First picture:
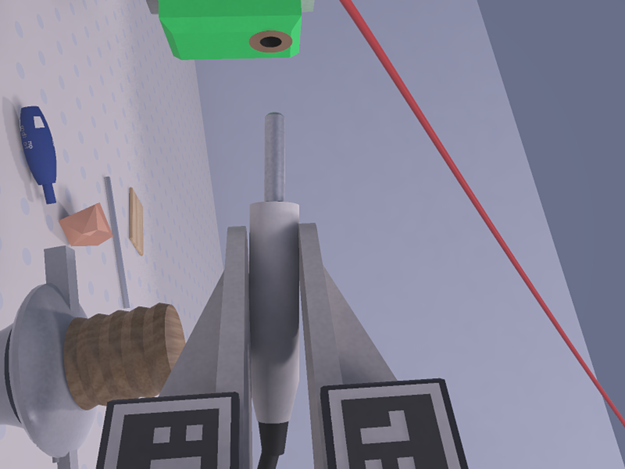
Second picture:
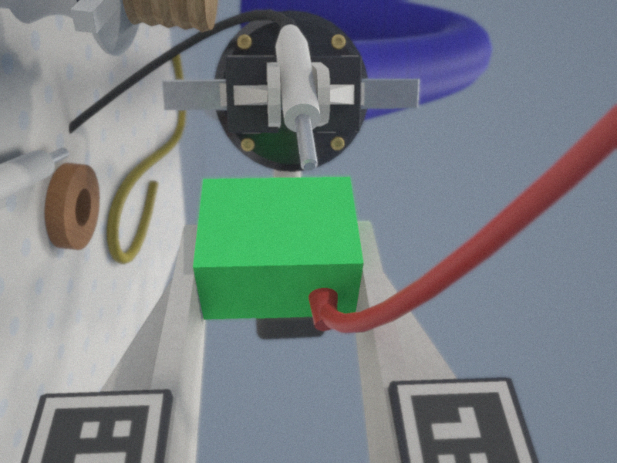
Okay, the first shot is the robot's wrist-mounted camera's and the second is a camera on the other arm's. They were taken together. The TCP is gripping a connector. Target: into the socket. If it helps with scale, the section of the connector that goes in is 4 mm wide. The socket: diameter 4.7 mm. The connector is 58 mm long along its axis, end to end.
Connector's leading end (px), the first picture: [274, 114]
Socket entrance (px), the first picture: [270, 41]
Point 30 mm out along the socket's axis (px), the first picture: [277, 179]
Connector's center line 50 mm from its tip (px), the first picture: [273, 374]
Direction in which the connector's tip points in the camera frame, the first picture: [0.00, -1.00, 0.10]
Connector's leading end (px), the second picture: [309, 166]
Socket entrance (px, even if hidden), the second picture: [315, 203]
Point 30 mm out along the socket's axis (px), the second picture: [307, 117]
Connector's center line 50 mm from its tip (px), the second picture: [292, 49]
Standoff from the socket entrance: 18.5 mm
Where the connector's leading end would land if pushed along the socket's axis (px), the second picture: [314, 222]
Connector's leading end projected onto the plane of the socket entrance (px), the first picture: [270, 26]
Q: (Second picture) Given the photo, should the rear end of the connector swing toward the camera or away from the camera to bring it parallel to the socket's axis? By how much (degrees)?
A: Away, 4°
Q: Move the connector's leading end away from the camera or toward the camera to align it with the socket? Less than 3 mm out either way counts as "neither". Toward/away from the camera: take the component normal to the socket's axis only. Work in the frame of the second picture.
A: Toward
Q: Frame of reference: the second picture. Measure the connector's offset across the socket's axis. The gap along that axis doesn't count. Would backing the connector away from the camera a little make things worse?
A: Yes
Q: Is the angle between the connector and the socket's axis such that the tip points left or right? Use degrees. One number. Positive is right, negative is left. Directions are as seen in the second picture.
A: 3
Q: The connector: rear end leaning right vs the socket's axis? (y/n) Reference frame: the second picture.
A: No
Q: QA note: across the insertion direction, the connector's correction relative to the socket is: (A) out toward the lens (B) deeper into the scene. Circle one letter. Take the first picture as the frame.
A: B
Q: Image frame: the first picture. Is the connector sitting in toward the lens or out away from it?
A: in
